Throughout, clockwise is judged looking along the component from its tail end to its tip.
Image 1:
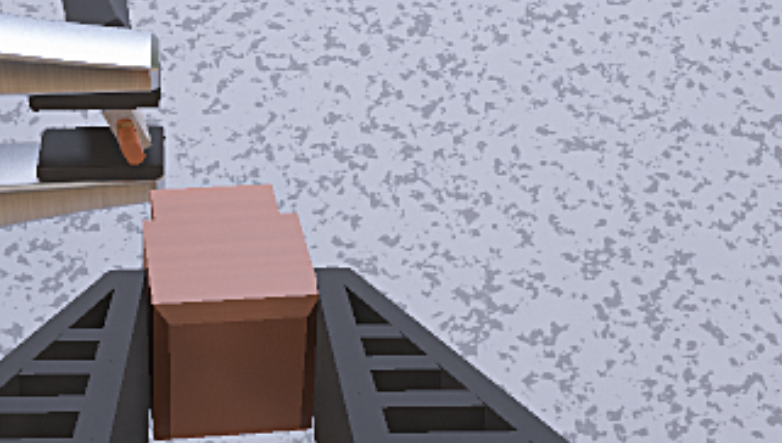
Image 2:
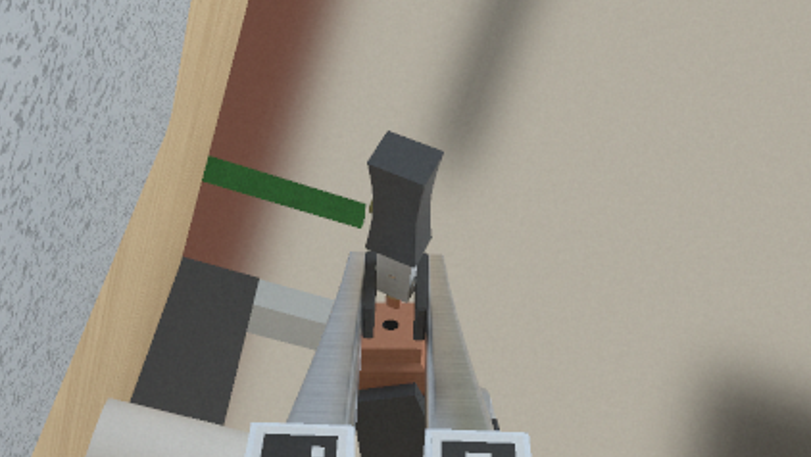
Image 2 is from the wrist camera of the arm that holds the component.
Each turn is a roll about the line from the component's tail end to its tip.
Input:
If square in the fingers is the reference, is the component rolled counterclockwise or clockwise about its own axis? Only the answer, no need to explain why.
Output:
Clockwise
